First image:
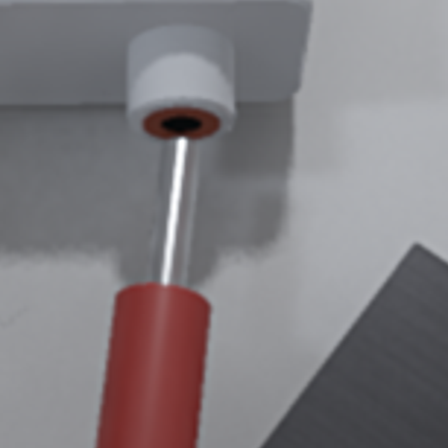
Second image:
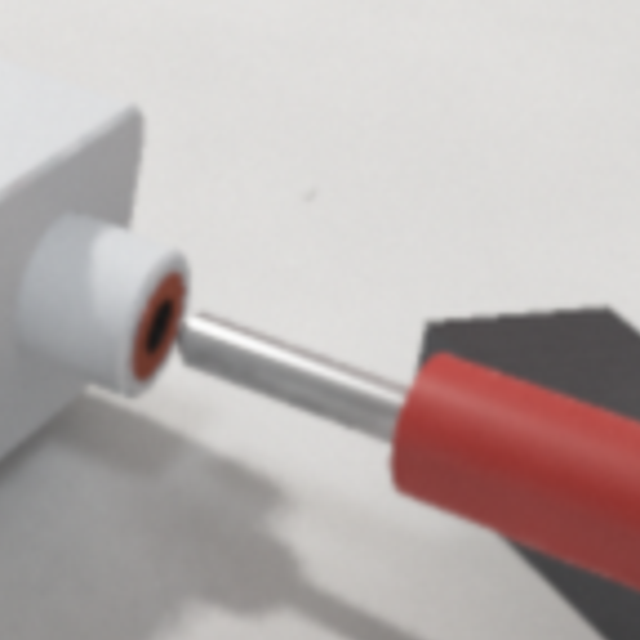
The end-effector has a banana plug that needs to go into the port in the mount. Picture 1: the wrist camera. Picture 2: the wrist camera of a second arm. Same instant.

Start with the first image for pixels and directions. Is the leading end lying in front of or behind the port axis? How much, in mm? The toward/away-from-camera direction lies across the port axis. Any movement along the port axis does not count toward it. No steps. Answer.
0.1 mm in front

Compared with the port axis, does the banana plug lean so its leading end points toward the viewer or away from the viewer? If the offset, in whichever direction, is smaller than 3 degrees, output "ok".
Away

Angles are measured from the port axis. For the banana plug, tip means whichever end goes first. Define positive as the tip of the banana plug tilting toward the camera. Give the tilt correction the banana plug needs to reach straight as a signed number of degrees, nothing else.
4

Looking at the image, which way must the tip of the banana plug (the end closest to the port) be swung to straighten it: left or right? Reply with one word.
left

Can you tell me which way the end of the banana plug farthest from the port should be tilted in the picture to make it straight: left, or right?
Right
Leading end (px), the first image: (182, 143)
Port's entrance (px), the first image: (181, 124)
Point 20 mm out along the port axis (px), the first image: (183, 307)
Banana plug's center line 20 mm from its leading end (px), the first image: (160, 322)
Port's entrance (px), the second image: (158, 326)
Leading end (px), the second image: (187, 336)
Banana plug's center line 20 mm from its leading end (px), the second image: (452, 435)
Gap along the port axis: 2.2 mm
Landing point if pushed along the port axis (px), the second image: (159, 325)
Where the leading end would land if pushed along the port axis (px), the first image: (181, 123)
